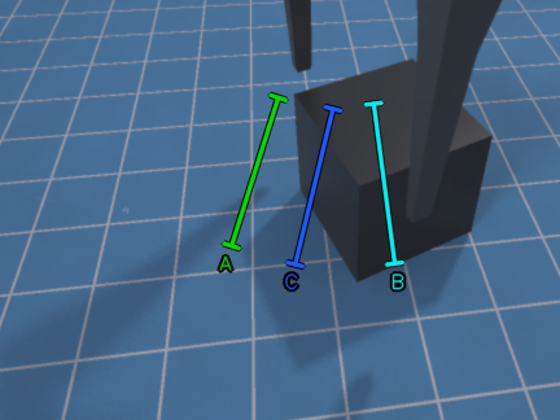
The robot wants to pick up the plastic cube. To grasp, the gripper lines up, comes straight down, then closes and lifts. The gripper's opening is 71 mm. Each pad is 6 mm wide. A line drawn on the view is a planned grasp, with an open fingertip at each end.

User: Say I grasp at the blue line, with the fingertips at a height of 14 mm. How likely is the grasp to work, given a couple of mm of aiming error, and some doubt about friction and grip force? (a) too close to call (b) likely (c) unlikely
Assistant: c
